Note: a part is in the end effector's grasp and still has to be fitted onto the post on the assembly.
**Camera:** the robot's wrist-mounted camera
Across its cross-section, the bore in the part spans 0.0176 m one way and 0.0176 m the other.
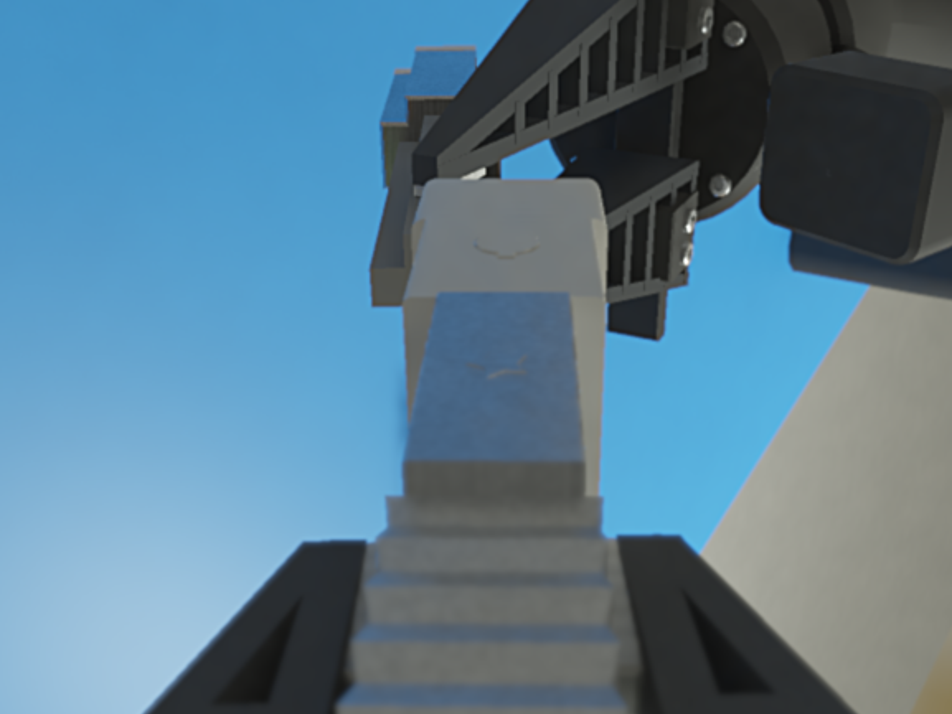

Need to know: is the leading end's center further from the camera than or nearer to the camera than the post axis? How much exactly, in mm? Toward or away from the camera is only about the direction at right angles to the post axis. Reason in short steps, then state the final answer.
Leading end at [511, 261], post at [426, 287]
Gap along the axis ≈ 13.2 mm
Pushed straight on, it lands at [509, 227]
Its miss has a component of 62.6 px nearer to the camera
Scale that way ≈ 6.6 px/mm
Offset = 62.6 / 6.6 = 9.5 mm
=> 9.5 mm nearer
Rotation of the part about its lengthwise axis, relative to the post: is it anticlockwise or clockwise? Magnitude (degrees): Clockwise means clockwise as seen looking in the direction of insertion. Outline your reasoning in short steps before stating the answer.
Across its leading end, its midline runs from [426, 261] to [597, 261]
Matched to the post, that would run from [426, 261] to [597, 262]
So it's rolled about 0°
=> 0°
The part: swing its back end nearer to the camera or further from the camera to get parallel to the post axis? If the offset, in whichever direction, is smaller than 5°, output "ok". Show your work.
If it were straight, the part would be seen about 21° from end-on
It's seen about 20° from end-on
Its back end leans 21 - 20 = 1° nearer to the camera, so its leading end points further from the camera
=> ok
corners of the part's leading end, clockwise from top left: [423, 178], [599, 178], [594, 339], [430, 339]
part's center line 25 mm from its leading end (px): [508, 339]
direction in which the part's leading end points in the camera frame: [0.02, -0.46, 0.89]
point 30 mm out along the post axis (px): [416, 383]
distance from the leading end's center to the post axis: 14.9 mm
